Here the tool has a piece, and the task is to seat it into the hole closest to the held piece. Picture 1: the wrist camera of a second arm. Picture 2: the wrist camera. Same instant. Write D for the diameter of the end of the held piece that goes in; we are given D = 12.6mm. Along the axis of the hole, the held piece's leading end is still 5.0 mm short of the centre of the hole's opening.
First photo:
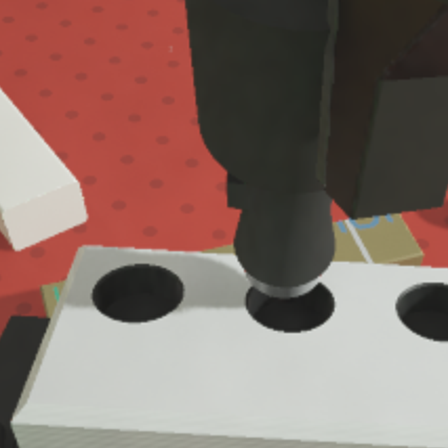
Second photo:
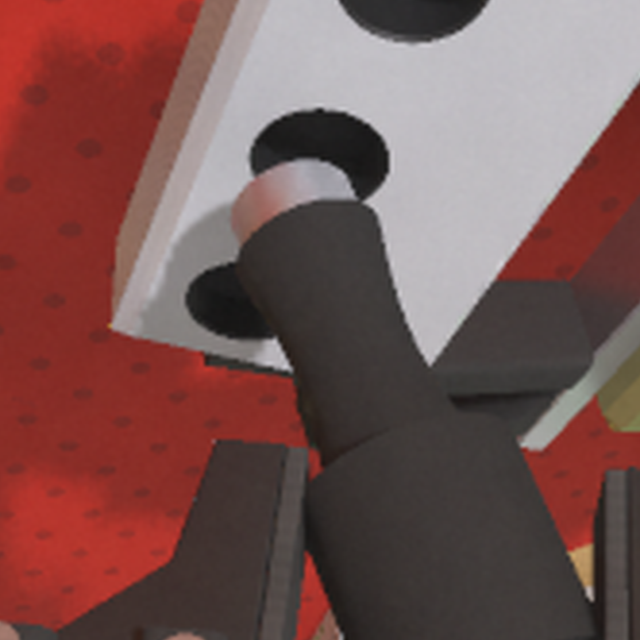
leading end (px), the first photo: (283, 264)
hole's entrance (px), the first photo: (290, 301)
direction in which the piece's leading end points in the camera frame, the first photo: [-0.06, 0.38, 0.92]
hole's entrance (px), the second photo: (320, 162)
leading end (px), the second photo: (288, 201)
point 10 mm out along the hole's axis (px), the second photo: (321, 238)
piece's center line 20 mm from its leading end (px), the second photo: (358, 367)
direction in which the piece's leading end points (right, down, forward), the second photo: [-0.37, -0.87, 0.32]
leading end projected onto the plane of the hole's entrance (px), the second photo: (288, 163)
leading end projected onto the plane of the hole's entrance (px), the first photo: (282, 289)
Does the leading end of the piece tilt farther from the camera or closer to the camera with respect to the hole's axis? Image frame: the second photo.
closer
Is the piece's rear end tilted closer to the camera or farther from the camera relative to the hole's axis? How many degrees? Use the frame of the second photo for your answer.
6 degrees farther
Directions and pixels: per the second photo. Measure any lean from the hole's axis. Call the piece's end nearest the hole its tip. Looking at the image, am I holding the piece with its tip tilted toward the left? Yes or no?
Yes
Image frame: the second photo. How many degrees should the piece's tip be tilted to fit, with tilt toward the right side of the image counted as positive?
19°
